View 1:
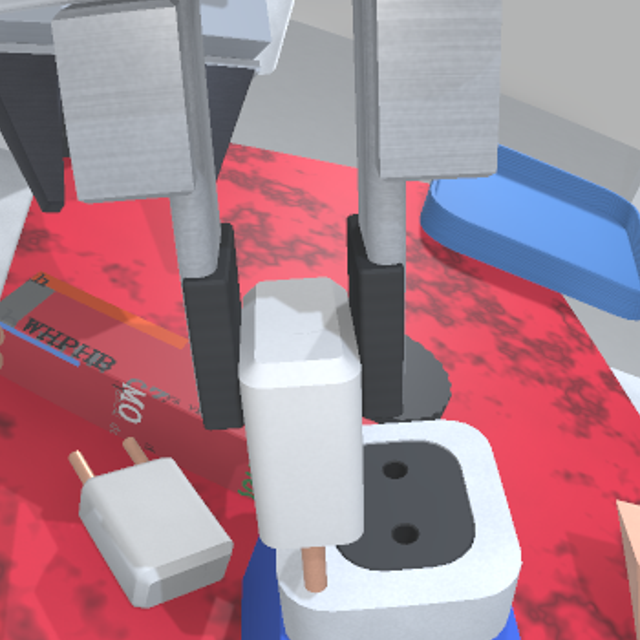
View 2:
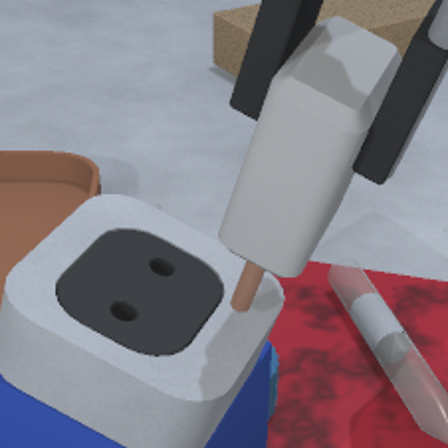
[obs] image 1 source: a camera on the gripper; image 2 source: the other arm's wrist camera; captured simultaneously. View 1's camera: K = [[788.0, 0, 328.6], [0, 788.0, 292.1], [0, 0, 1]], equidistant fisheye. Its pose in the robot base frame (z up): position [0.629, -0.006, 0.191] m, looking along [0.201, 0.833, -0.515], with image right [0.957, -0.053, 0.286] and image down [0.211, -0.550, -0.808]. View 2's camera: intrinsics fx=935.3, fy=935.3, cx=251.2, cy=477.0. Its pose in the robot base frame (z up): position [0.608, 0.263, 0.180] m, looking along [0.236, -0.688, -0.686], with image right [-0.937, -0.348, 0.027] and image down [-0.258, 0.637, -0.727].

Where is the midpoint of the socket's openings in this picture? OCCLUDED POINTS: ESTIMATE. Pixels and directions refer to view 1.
[399, 500]

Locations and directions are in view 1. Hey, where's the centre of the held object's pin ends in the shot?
[313, 550]

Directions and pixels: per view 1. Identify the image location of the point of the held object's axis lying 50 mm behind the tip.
[297, 340]

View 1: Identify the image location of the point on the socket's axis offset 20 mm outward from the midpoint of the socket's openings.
[402, 435]

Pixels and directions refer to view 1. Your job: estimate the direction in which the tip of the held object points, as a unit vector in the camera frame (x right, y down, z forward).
[0.04, 0.88, 0.48]

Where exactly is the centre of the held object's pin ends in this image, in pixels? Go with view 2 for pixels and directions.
[254, 281]

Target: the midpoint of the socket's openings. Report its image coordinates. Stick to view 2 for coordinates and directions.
[143, 288]

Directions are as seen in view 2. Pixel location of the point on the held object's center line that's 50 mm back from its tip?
[337, 83]

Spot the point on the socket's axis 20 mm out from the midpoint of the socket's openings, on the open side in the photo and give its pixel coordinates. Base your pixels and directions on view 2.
[168, 212]

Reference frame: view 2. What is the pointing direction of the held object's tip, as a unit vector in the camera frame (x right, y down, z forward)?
[-0.29, 0.55, 0.78]

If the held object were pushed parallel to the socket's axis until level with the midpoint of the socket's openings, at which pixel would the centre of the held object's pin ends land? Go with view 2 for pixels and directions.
[249, 295]

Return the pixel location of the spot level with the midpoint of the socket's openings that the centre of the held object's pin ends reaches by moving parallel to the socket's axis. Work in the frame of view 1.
[314, 562]

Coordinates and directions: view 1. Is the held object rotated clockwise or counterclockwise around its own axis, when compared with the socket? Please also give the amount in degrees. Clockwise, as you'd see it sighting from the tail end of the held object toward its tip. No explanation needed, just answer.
Counterclockwise, 1 degree

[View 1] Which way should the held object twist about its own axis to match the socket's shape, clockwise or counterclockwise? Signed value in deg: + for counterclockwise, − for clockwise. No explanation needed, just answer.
-1

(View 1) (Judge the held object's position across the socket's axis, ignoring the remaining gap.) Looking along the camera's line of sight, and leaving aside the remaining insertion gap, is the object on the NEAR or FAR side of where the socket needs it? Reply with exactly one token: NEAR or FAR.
NEAR

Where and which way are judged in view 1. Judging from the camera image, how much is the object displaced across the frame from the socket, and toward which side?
18 mm toward the left

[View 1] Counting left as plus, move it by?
-18 mm

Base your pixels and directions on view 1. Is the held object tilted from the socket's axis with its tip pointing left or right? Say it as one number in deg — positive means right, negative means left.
0

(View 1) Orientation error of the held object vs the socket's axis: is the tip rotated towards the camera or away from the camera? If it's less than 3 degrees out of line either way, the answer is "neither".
Towards

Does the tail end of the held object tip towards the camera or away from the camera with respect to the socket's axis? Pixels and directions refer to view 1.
Away
